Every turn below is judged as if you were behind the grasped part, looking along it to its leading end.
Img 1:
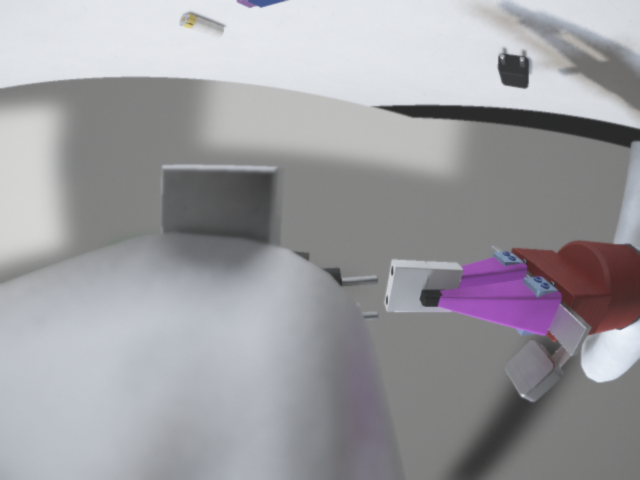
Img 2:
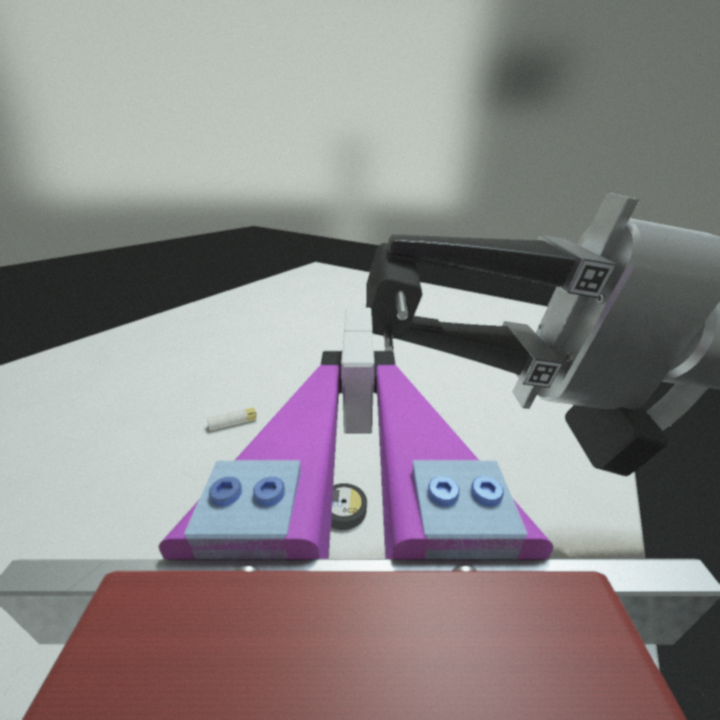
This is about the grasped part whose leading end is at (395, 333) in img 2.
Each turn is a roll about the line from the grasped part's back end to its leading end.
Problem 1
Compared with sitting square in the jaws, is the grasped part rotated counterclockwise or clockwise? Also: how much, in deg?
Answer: counterclockwise, 5 degrees
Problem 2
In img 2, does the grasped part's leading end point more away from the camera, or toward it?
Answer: toward
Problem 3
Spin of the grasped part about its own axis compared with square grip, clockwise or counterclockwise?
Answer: counterclockwise
